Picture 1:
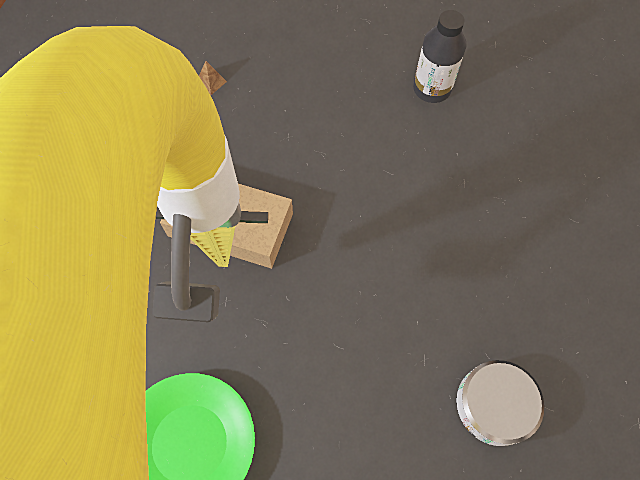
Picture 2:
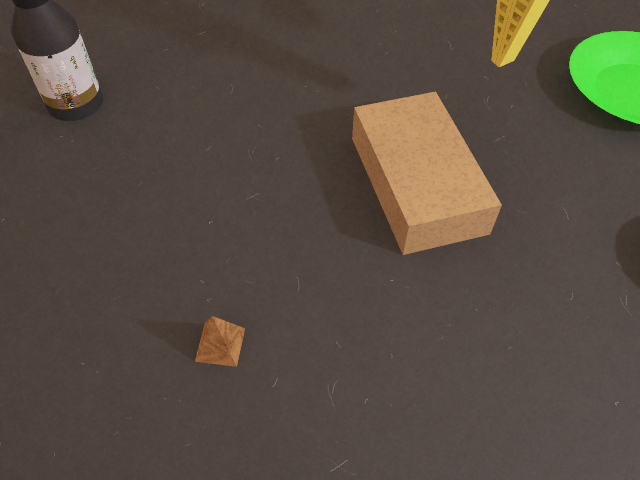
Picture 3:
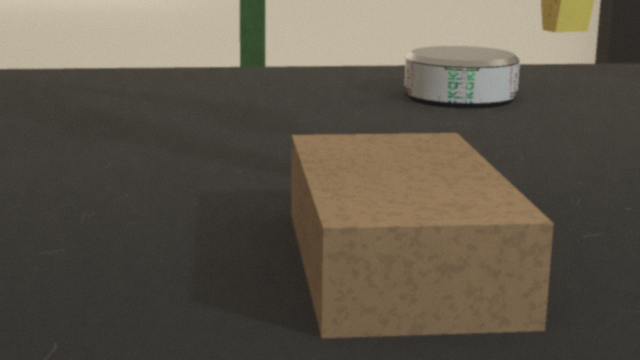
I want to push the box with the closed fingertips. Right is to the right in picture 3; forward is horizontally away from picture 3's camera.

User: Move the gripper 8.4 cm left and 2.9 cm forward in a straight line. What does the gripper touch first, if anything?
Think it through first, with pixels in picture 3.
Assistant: Path of the gripper's tip: [564, 30] to [364, 20]
Height above the table: 9.0 cm to 9.0 cm
Nothing is in the way.
Answer: Nothing
